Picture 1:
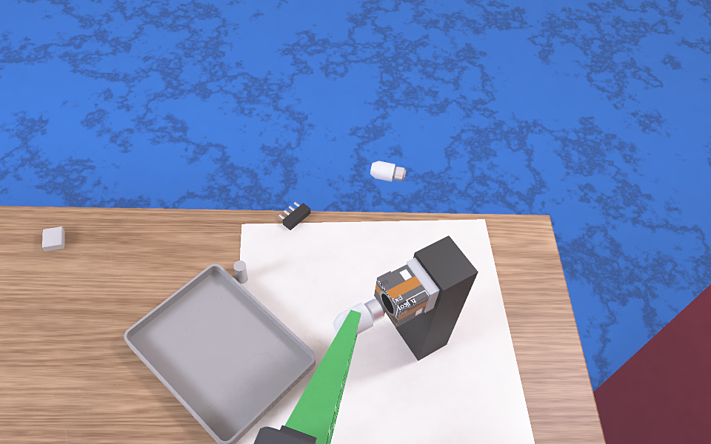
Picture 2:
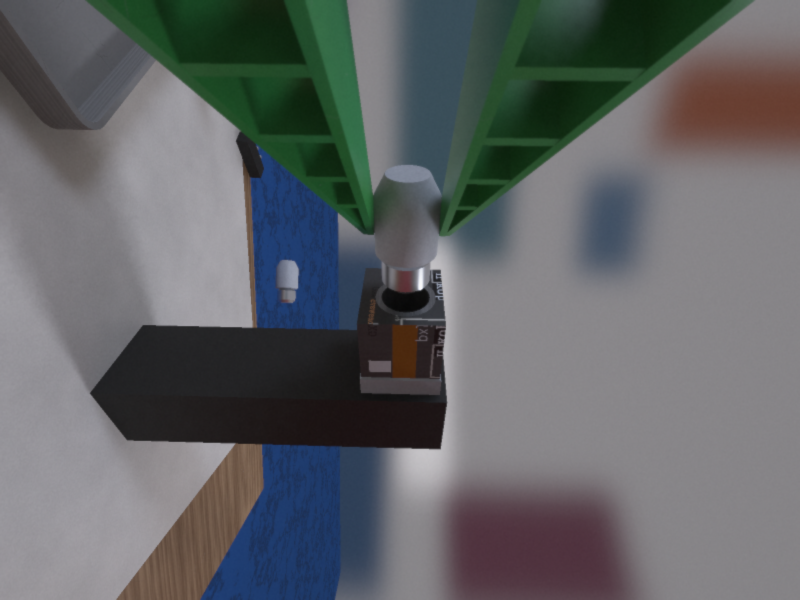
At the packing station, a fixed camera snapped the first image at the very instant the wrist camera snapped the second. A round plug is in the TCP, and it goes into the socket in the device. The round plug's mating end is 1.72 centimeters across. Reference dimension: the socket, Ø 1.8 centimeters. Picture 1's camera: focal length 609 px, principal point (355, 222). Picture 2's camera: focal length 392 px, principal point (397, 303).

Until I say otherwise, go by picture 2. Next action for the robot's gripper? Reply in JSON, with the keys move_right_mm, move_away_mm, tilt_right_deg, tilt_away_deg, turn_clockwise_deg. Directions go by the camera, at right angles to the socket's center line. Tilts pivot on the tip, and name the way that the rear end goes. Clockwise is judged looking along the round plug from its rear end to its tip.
{"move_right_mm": 0.2, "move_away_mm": -0.1, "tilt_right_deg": 0, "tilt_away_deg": 0, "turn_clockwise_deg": 0}
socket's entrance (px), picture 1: (387, 303)
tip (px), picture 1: (381, 306)
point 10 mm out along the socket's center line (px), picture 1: (377, 309)
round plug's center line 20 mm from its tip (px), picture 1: (359, 318)
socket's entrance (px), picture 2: (405, 296)
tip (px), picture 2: (405, 283)
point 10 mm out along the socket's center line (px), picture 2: (406, 274)
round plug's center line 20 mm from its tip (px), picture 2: (406, 234)
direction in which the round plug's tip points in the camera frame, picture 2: [-0.01, 0.77, 0.64]
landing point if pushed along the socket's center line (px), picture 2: (405, 296)
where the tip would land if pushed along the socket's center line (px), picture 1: (387, 303)
